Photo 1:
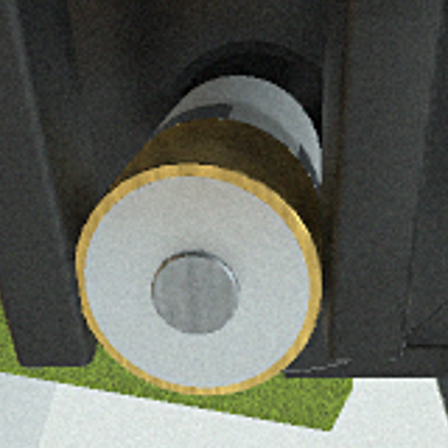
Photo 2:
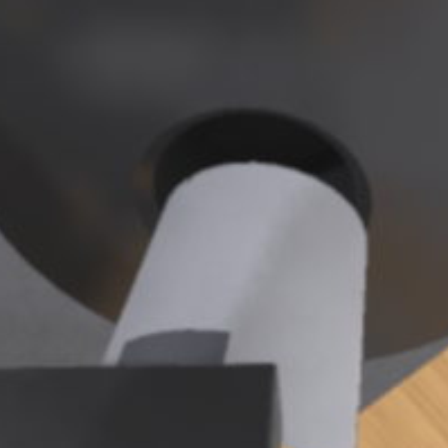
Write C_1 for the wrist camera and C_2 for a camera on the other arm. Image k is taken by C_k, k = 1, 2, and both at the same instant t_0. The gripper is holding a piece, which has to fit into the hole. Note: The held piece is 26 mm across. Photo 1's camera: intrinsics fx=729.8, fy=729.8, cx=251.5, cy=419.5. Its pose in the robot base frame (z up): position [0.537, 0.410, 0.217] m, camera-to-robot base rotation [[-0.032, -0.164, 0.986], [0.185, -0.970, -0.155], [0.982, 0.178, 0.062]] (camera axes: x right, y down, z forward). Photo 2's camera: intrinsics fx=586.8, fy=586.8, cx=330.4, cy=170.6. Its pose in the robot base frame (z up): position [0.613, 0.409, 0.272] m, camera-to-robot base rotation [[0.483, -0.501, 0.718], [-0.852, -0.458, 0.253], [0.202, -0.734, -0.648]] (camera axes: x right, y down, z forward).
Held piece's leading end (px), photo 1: (239, 163)
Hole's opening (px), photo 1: (252, 145)
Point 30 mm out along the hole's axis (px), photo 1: (248, 220)
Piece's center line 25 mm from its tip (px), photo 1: (222, 213)
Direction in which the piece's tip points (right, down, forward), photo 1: [0.08, -0.55, 0.83]
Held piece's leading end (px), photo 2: (265, 237)
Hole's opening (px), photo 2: (253, 207)
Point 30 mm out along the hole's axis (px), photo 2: (220, 429)
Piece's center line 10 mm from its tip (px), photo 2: (251, 302)
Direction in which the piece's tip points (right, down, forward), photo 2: [0.08, -0.67, 0.74]
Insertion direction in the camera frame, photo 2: [0.00, -0.62, 0.78]
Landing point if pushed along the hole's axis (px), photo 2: (267, 218)
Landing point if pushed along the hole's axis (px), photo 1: (240, 156)
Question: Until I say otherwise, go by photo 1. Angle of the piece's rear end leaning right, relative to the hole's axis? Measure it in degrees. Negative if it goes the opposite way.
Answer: -3.8
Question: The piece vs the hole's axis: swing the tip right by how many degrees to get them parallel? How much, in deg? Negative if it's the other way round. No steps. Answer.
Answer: -3.8
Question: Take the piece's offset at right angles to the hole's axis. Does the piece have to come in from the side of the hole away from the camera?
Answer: Yes
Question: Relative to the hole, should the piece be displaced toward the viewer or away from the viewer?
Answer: Toward the viewer
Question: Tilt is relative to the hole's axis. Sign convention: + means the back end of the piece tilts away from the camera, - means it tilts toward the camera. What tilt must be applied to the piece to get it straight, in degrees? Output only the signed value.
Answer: +4.3
